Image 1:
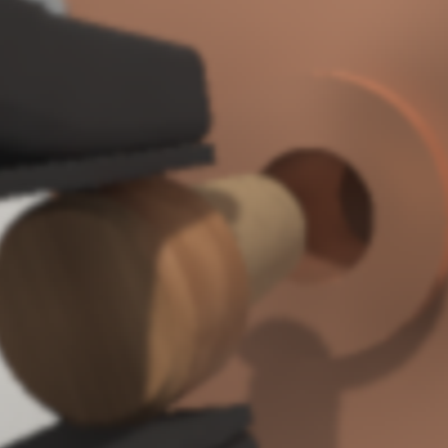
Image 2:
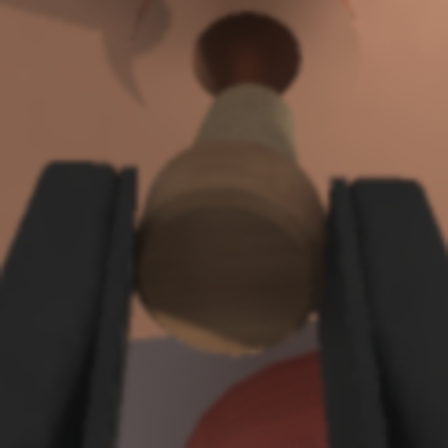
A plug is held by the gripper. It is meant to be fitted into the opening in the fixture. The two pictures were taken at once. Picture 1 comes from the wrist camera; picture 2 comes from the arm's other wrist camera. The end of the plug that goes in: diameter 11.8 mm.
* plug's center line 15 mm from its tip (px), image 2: (236, 206)
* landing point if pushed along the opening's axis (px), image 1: (309, 216)
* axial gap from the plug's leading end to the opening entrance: 1.25 cm
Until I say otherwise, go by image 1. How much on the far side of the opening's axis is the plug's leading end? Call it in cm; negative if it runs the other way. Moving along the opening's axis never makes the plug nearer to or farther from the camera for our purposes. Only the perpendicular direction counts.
0.00
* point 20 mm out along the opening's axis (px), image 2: (252, 168)
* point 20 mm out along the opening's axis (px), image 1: (215, 239)
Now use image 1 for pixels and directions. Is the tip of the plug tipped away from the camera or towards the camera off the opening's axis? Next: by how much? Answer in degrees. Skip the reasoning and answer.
5.3 degrees towards
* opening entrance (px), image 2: (246, 59)
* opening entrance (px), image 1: (309, 216)
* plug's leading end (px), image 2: (250, 124)
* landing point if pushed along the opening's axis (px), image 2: (246, 60)
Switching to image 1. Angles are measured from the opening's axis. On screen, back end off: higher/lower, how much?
Lower, 6.3°
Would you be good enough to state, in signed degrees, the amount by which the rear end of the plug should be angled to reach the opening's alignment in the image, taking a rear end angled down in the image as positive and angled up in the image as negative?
-6.3°
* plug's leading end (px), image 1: (254, 229)
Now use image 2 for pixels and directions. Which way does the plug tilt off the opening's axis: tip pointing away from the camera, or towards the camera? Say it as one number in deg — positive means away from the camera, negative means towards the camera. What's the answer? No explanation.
5.3
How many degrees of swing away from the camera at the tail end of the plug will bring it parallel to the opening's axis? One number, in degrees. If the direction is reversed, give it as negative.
5.3
